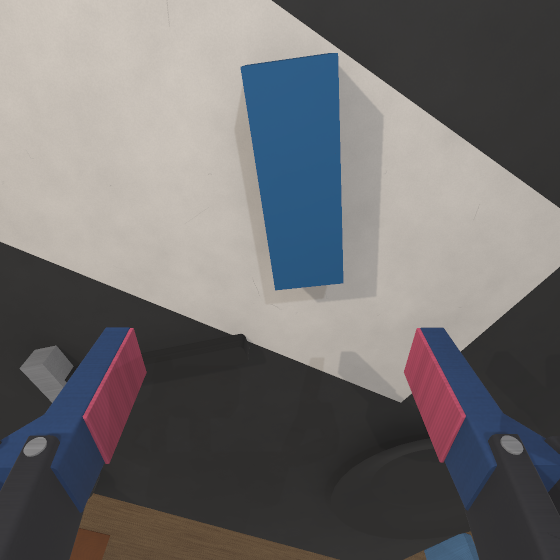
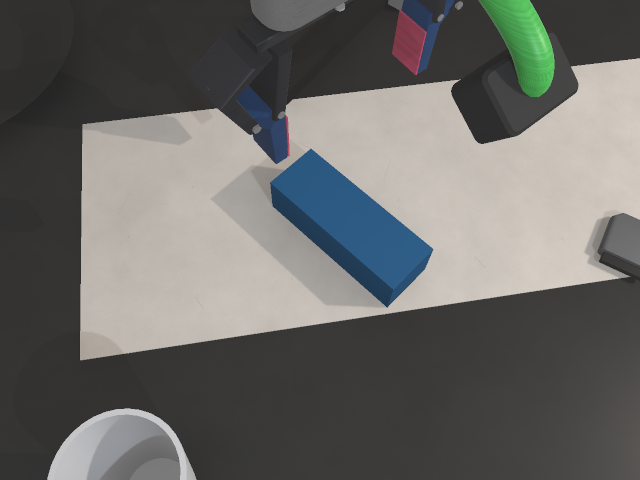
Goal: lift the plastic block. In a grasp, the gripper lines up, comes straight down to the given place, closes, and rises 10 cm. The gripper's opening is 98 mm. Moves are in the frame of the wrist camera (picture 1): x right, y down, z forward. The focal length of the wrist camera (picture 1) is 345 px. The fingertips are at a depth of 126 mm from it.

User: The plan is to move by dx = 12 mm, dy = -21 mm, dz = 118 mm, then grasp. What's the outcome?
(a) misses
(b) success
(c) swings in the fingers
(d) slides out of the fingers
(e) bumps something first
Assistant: a

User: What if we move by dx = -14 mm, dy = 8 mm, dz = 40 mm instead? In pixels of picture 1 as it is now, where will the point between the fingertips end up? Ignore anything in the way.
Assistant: [246, 349]

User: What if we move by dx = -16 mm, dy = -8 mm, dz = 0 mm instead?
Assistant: [231, 330]
